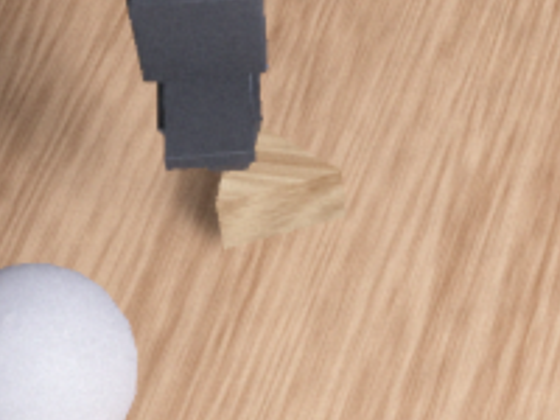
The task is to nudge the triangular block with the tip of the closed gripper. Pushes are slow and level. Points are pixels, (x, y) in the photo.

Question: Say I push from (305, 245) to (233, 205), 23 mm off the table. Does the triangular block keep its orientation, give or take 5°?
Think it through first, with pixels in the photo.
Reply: In the photo, it goes mostly left.
The center of mass is at (268, 185). Projected to the push's height, it's at (266, 172).
The push's line passes below the center of mass.
Pushing left, below the center of mass, turns it clockwise.
Answer: No.
